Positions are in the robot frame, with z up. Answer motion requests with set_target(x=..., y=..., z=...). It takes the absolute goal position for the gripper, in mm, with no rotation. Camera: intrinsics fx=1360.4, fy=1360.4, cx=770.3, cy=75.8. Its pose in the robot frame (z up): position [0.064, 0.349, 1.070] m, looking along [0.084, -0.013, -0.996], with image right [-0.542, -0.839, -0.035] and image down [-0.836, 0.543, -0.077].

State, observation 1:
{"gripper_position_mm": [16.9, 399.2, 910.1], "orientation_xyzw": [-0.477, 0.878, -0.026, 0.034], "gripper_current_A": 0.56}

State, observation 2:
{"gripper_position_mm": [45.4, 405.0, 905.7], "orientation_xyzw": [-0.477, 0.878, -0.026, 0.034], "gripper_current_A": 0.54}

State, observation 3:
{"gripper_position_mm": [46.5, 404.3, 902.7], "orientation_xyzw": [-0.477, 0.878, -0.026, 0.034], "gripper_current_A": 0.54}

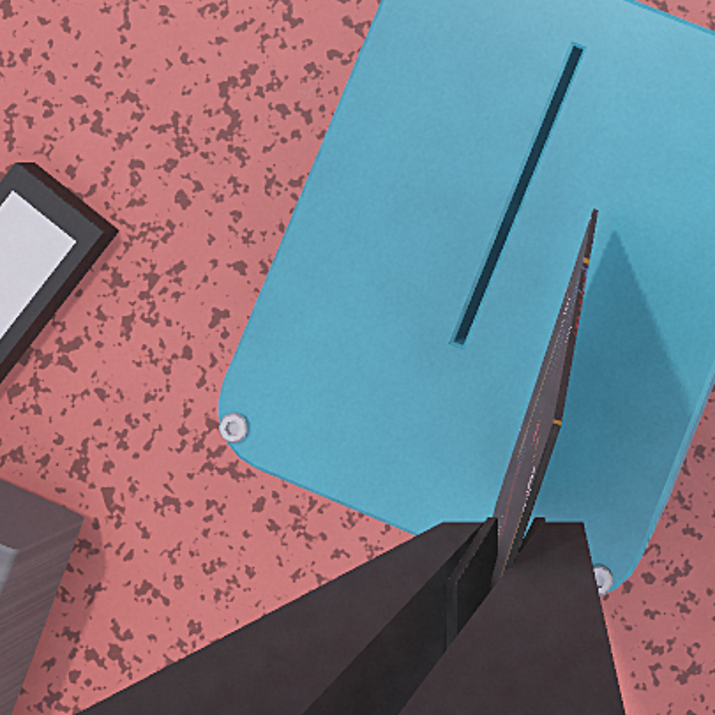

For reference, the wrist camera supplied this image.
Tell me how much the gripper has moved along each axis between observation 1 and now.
[29.6, 5.1, -7.4]
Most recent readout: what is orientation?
[-0.477, 0.878, -0.026, 0.034]
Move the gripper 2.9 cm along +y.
set_target(x=46.5, y=433.3, z=902.7)
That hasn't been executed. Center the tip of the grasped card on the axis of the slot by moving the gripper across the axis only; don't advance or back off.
set_target(x=72.8, y=394.8, z=902.7)
